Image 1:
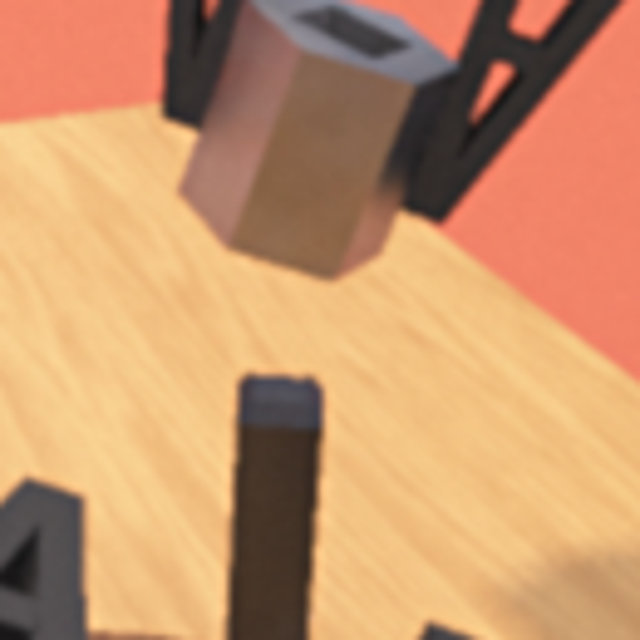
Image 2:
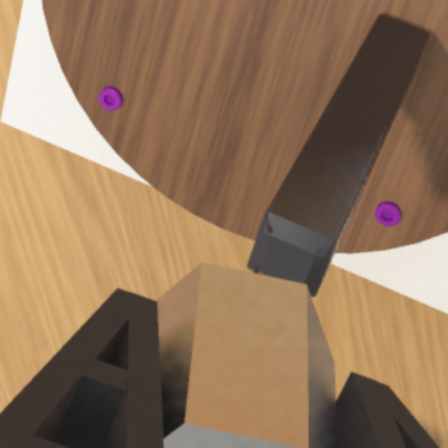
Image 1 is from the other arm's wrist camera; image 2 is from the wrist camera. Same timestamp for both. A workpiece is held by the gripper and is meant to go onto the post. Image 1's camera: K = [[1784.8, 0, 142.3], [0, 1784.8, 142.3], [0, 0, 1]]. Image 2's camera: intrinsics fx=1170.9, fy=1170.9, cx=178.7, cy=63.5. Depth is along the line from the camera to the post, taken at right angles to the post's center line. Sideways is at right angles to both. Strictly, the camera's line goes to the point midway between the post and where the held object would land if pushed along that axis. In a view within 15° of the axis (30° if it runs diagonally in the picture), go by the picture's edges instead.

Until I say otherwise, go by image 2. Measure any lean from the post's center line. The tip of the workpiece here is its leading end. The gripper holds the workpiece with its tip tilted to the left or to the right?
The tip is tilted to the left.
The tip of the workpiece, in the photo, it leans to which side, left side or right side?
left
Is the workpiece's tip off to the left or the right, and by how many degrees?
The left, 16°
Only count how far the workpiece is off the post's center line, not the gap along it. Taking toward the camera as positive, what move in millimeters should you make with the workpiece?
-1 mm
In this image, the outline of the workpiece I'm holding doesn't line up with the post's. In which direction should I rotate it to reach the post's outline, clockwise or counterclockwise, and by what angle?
Counterclockwise, 28°.
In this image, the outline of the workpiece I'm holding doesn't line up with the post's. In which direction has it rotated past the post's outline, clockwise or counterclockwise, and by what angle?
Clockwise, 28°.
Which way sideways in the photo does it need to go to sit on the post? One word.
right
